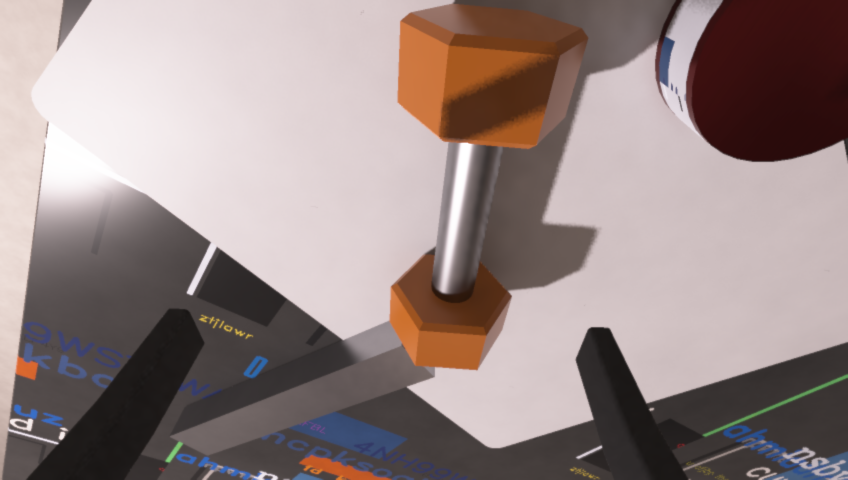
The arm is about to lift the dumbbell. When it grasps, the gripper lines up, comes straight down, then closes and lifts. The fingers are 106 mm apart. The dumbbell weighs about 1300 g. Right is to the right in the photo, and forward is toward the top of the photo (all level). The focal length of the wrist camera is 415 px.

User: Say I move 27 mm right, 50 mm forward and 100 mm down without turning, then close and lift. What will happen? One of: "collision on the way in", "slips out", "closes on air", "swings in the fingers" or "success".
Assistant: swings in the fingers
